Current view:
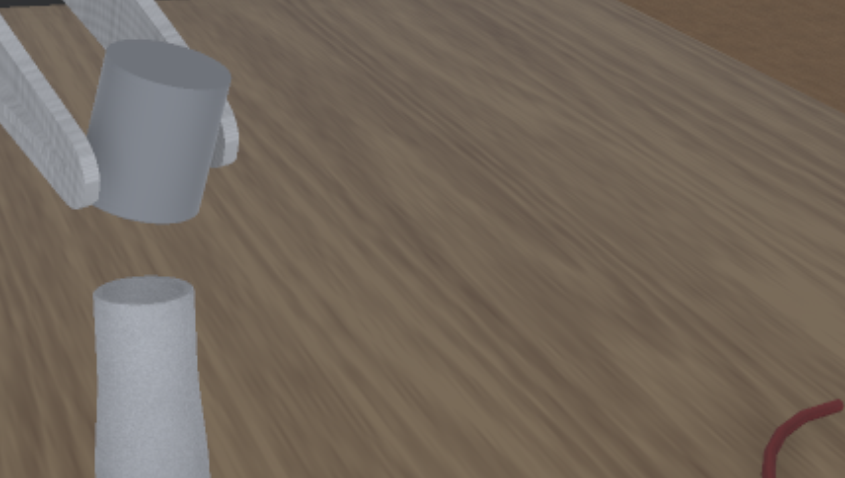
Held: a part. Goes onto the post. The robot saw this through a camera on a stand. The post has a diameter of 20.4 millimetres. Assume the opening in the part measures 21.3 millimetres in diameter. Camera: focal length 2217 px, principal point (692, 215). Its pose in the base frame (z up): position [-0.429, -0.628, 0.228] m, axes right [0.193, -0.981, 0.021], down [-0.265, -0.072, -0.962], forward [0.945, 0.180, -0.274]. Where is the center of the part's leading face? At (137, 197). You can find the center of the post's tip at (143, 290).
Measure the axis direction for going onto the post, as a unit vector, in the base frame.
[0.00, 0.00, -1.00]
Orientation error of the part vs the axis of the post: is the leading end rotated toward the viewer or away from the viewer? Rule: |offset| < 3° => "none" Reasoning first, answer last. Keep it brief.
If it were straight, the part would be seen about 75° from end-on
It's seen about 67° from end-on
Its top leans 75 - 67 = 8° toward the viewer, so its leading end points away from the viewer
Final answer: Away
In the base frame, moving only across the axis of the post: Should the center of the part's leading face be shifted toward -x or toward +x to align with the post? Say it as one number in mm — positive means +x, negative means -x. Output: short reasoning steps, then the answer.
Move to the right ≈ 0.2 mm, along [0.43, -0.90, 0.00]
Move away from the viewer ≈ -2.6 mm, along [0.90, 0.43, 0.00]
x: 0.2 × 0.43 + -2.6 × 0.9 = -2.3 mm
Final answer: -2.3
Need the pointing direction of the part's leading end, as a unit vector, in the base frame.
[0.02, 0.29, -0.96]
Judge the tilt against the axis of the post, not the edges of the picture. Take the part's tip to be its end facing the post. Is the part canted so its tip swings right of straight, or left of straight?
Left
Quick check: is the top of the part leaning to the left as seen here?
No.
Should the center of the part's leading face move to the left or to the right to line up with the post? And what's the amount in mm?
Right, 0.2 mm
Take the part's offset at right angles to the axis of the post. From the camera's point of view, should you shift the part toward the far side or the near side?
The near side
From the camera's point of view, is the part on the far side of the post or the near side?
The far side
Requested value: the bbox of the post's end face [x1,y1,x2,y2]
[95, 275, 191, 304]
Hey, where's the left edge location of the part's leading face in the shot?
(75, 185)
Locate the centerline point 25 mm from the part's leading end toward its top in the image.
(164, 86)
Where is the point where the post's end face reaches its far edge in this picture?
(142, 276)
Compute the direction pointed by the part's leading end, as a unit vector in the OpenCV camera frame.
[-0.30, 0.89, 0.34]
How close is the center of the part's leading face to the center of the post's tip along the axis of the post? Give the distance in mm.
19.3 mm
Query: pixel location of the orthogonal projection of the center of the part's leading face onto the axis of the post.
(139, 200)
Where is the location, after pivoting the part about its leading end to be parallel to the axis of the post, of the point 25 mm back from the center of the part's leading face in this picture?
(131, 78)
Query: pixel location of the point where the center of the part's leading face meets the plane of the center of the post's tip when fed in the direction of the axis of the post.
(142, 286)
